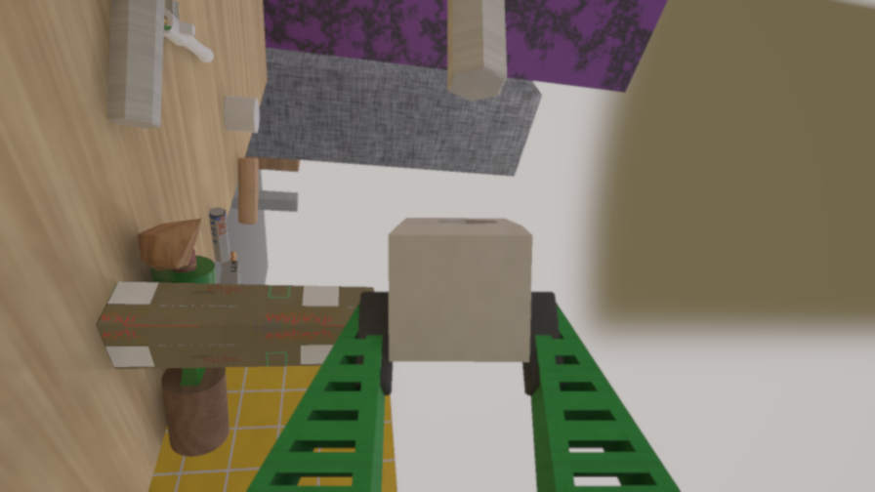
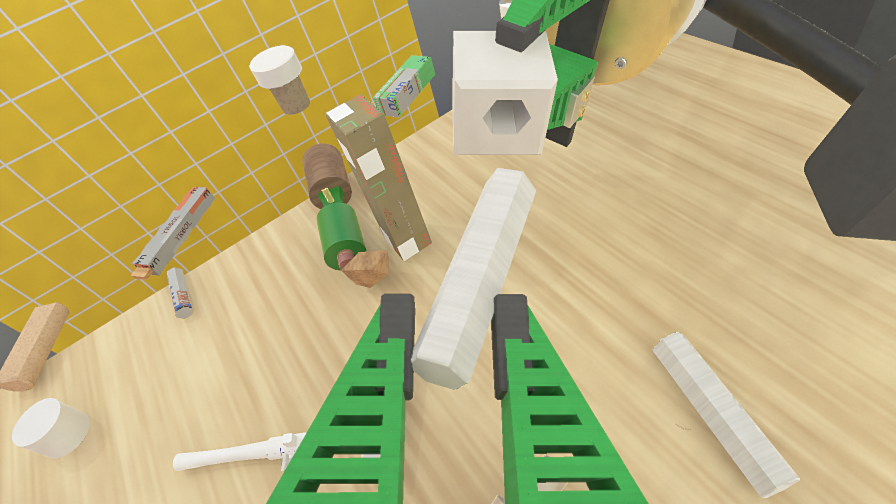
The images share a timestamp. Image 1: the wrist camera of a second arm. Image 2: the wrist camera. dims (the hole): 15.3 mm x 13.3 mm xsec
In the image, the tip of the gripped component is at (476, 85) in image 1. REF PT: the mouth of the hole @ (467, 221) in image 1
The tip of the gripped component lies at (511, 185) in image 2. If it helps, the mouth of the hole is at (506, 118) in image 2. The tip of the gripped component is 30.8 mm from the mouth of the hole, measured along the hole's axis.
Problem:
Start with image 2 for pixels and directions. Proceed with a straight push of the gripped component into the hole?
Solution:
Not yet. Swing the gripped component's back end 20 deg right and 4 deg farther from the camera, pivoting on its tip. Turn it 8 deg clockwise, as seen from its back end. Shift the gripped component 1.2 mm right and 2.1 mm farther from the camera. Then guide it straight in.
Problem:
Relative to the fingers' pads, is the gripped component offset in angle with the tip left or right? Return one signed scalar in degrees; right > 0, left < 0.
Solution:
21
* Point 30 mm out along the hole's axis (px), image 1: (469, 87)
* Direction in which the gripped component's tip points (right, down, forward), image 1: [0.00, 0.97, -0.24]
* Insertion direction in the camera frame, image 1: [0.00, 0.99, 0.12]
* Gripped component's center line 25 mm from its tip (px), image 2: (483, 255)
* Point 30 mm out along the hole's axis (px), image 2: (515, 188)
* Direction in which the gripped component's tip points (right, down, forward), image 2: [0.34, -0.76, 0.56]
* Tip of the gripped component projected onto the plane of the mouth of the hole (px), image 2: (502, 113)
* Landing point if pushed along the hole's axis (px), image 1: (475, 221)
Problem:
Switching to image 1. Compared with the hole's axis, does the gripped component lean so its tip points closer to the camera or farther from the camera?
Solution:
Closer
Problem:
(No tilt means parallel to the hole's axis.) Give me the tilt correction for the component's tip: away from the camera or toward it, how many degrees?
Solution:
Away from the camera, 21°
